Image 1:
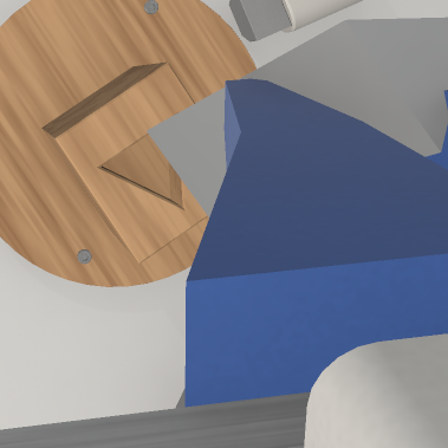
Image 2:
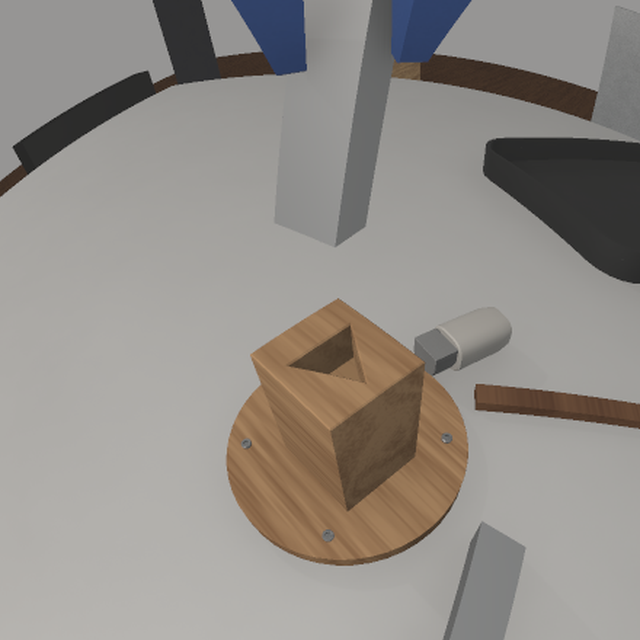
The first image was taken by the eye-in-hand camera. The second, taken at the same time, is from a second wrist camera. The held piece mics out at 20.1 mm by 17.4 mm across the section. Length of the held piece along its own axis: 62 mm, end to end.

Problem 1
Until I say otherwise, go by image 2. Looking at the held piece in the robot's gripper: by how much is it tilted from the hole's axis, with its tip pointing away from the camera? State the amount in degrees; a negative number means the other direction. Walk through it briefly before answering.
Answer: If it were straight, the held piece would be seen about 58° from end-on
It's seen about 74° from end-on
Its tail end leans 74 - 58 = 16° further from the camera, so its tip points nearer to the camera
So: -16

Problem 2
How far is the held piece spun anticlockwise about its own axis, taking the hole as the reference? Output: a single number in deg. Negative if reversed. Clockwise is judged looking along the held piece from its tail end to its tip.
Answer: -29

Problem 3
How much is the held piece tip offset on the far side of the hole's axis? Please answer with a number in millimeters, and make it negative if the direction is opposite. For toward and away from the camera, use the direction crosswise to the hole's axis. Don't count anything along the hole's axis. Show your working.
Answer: Tip at [324, 231], hole at [334, 355]
Gap along the axis ≈ 35.6 mm
Pushed straight in, it lands at [340, 342]
Its miss has a component of 11.5 px further from the camera
Scale that way ≈ 2.74 px/mm
Offset = 11.5 / 2.74 = 4.2 mm
So: 4.2

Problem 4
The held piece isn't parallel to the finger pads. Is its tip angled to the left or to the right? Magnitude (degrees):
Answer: 15° left

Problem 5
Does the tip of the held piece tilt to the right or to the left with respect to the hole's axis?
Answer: Left

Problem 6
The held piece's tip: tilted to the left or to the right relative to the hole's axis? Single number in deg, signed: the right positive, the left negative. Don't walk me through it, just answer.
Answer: -13

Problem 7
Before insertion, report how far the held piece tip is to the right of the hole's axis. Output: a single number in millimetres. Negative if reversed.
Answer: 2.0
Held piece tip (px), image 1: [199, 157]
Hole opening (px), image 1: [154, 163]
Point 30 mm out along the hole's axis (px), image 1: [182, 176]
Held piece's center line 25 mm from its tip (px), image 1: [267, 127]
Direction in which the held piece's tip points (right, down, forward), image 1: [-0.33, 0.25, 0.91]
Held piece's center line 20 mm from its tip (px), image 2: [336, 140]
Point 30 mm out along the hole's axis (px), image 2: [320, 263]
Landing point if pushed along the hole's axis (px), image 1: [162, 144]

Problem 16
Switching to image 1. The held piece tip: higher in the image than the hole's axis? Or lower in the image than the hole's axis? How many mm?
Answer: 4.2 mm higher

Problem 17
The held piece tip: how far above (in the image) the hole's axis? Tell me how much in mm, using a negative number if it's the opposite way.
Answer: 4.2
